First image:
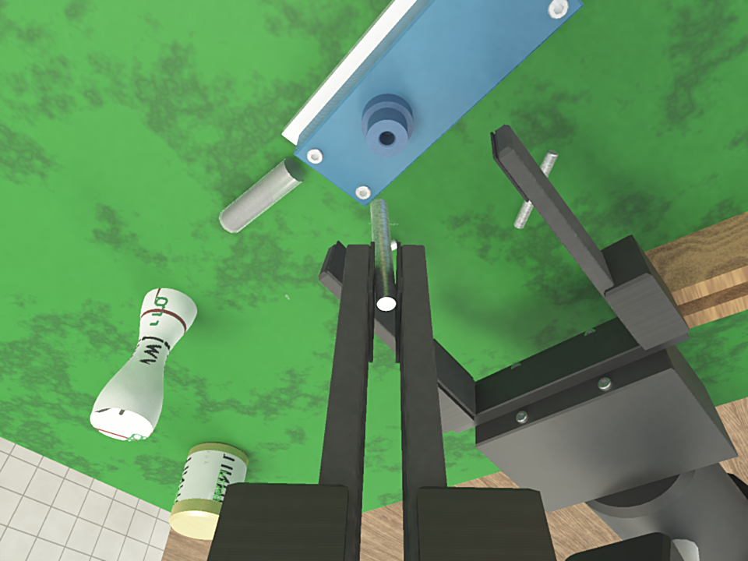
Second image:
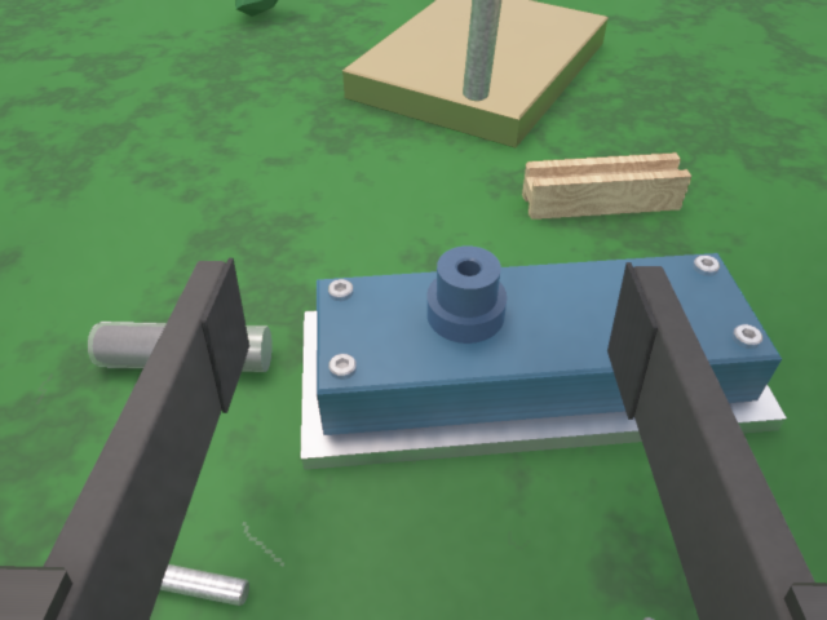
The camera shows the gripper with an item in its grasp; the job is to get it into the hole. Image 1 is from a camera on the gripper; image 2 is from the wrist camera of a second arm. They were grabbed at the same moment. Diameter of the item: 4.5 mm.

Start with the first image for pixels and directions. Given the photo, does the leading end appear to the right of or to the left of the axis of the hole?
left
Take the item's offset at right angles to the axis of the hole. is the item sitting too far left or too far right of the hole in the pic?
too far left
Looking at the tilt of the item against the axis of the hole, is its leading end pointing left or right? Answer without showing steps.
left
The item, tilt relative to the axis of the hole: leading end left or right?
left
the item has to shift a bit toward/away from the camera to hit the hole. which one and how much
away, 1 mm
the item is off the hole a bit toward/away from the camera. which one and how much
toward, 1 mm
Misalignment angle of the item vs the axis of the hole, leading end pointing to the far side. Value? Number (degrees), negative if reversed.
0
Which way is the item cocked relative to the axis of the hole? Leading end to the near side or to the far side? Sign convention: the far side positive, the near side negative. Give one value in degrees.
0
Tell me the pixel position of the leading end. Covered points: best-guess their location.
(378, 205)
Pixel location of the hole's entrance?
(387, 139)
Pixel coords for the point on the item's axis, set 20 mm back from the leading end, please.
(382, 255)
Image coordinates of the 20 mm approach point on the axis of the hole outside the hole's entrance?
(386, 173)
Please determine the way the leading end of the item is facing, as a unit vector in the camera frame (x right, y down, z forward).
[-0.04, -0.68, 0.73]
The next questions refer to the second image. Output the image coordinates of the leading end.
(475, 95)
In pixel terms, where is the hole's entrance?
(468, 266)
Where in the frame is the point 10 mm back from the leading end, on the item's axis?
(482, 37)
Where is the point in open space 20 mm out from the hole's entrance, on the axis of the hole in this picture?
(474, 185)
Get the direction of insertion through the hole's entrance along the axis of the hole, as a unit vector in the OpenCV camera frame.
[0.01, 0.70, 0.72]
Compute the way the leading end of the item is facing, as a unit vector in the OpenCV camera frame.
[-0.04, 0.67, 0.74]
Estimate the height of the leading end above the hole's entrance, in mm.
37 mm
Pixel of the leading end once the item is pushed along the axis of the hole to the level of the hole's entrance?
(464, 259)
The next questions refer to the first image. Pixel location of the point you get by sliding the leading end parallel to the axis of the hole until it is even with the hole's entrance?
(380, 136)
